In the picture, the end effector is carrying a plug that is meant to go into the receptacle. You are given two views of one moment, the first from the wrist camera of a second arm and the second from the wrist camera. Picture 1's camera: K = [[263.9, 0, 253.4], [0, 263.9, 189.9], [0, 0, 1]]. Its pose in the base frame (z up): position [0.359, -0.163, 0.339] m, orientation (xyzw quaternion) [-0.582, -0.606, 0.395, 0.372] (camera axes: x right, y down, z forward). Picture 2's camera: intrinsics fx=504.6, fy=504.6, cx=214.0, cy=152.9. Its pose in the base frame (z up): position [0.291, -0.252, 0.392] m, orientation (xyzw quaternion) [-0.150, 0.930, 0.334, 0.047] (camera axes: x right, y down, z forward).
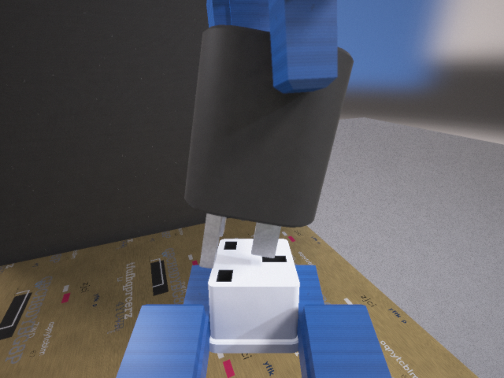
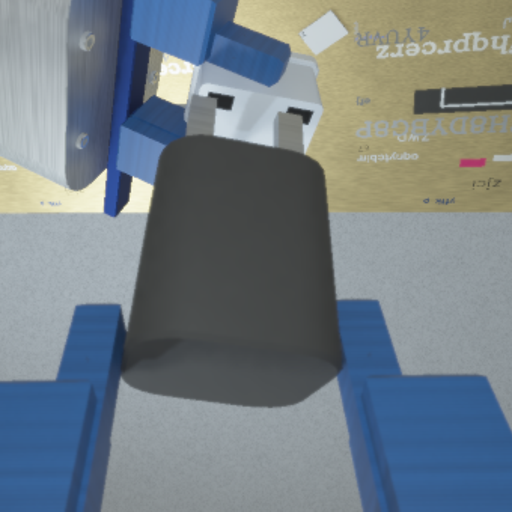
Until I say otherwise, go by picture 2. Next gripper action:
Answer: Swing the plug's back end 3° right and 9° towards the camera, pivoting on its tip. Move the plug 0.38 cm right and 0.56 cm away from the camera. Then slide it straight in.
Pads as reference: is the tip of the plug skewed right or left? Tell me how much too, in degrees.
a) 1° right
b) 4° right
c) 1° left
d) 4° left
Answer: b
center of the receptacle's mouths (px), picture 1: (253, 258)
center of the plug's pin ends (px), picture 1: (241, 250)
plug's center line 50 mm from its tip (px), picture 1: (268, 100)
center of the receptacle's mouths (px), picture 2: (250, 135)
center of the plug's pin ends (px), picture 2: (236, 133)
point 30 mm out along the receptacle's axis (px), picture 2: (254, 213)
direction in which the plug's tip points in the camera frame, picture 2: [0.07, -0.77, 0.64]
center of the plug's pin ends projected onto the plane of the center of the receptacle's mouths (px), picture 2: (236, 120)
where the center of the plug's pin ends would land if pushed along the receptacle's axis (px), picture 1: (241, 266)
